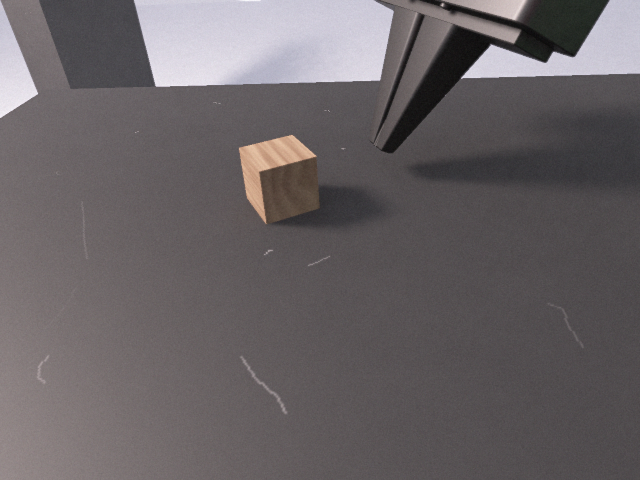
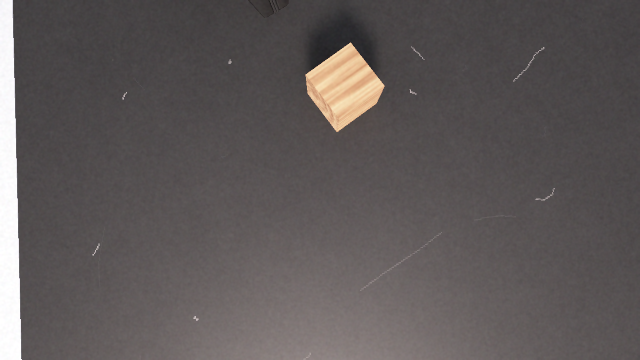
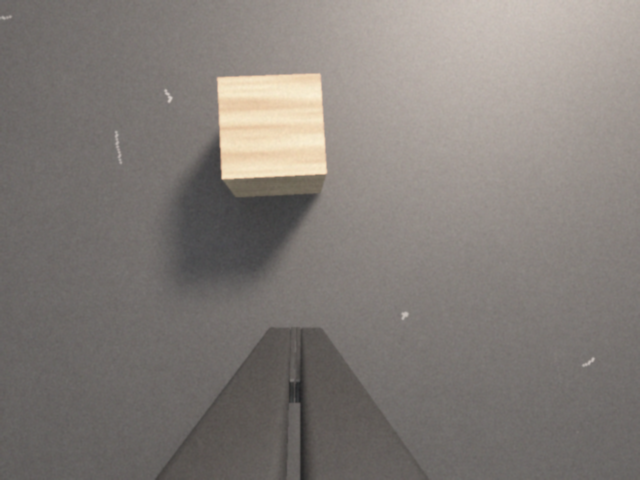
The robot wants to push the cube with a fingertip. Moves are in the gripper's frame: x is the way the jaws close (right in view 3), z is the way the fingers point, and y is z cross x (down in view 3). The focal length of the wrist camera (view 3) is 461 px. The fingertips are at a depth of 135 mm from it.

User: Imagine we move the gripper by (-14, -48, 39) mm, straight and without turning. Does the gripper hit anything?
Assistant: Yes

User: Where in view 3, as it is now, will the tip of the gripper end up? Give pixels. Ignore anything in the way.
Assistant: (256, 145)

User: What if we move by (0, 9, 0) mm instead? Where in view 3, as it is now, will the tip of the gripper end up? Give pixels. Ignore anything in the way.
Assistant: (295, 363)

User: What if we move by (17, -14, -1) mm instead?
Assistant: (357, 298)
